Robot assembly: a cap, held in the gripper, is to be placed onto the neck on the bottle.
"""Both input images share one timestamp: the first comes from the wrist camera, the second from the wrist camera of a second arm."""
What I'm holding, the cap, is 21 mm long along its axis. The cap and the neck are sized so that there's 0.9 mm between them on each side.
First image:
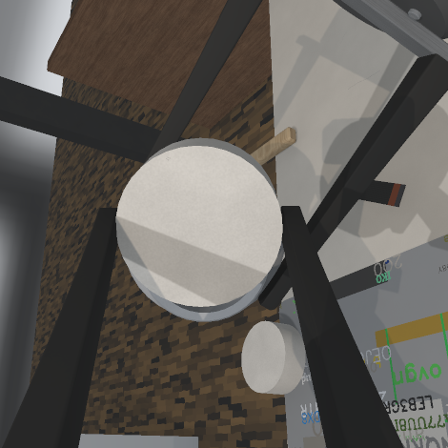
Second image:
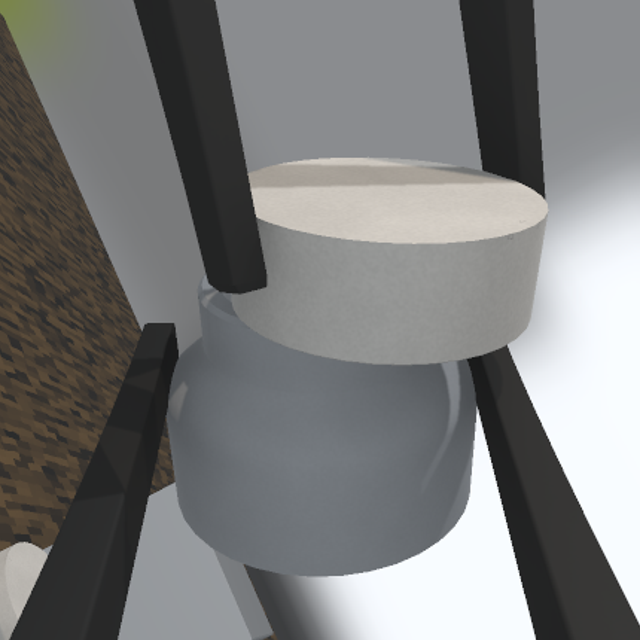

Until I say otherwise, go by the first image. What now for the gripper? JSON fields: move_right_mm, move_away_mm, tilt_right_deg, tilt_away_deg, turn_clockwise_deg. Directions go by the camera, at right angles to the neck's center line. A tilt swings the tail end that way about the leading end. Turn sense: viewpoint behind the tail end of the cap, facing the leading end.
{"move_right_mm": 0.5, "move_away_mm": 21.0, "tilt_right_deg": 4, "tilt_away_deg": 0, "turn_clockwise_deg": 0}
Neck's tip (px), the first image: x=204, y=264
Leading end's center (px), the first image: x=202, y=214
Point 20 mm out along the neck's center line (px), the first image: x=205, y=283
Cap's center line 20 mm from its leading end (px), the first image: x=198, y=229
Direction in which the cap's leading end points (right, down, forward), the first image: [0.06, -0.34, 0.94]
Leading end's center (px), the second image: x=380, y=300
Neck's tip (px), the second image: x=318, y=277
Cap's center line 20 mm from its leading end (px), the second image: x=387, y=199
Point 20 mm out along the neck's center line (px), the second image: x=315, y=185
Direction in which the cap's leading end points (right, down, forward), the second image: [-0.04, 0.87, 0.49]
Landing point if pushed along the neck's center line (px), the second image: x=380, y=310
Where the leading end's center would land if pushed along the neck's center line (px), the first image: x=202, y=213
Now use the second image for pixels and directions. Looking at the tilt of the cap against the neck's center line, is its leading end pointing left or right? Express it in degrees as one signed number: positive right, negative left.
-3.0
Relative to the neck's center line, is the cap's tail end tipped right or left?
Right
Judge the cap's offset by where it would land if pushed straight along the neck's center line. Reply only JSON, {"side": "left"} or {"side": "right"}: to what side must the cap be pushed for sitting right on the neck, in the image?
{"side": "left"}
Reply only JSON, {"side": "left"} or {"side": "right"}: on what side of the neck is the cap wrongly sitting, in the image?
{"side": "right"}
